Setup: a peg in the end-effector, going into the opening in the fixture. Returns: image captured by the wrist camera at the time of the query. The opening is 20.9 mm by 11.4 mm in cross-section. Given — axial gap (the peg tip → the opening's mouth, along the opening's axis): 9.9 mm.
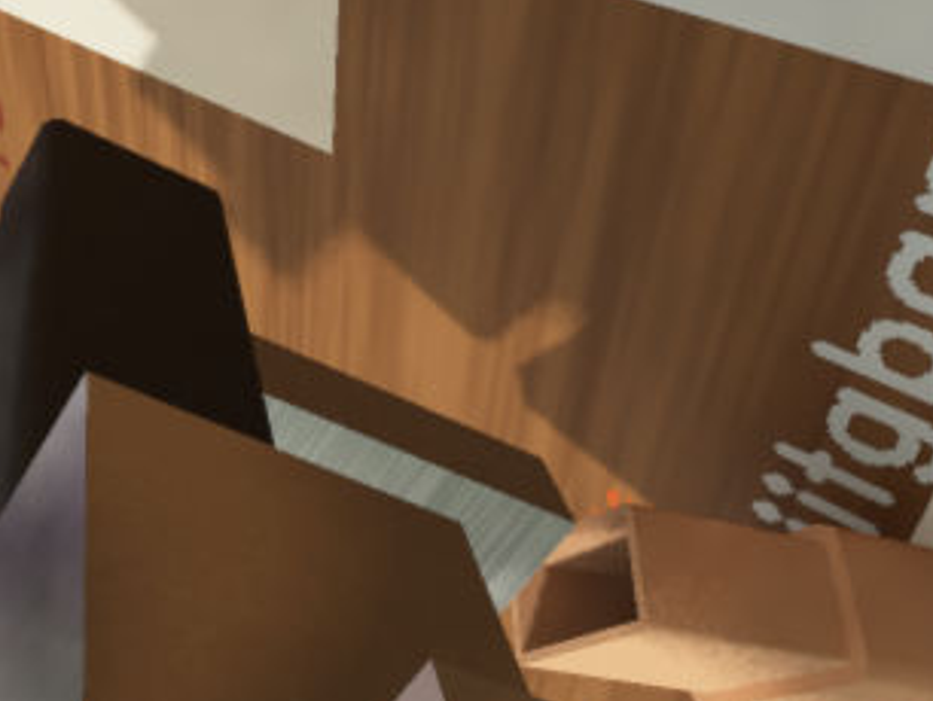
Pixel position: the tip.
[505, 554]
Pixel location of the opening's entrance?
[571, 586]
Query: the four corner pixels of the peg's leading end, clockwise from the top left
[541, 458], [577, 524], [467, 652], [441, 580]
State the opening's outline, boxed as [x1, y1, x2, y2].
[513, 514, 639, 653]
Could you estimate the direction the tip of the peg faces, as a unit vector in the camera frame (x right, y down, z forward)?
[0.87, 0.40, 0.28]
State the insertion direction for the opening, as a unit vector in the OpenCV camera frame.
[0.93, 0.24, 0.29]
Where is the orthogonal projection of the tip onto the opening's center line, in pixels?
[498, 574]
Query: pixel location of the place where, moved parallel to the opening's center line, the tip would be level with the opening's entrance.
[577, 567]
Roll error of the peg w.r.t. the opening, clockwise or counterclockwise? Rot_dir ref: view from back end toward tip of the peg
counterclockwise
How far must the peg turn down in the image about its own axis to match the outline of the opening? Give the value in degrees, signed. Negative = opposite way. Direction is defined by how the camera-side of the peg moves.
32
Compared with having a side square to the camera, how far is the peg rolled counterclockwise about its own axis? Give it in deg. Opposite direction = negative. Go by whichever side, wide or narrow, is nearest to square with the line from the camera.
-33
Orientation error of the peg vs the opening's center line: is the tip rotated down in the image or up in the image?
down
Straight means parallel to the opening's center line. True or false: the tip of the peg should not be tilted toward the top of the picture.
False
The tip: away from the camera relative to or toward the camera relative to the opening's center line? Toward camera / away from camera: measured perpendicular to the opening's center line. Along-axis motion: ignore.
toward
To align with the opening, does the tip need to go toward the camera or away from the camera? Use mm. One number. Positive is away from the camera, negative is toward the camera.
0.9
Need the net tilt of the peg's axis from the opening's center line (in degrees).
10°
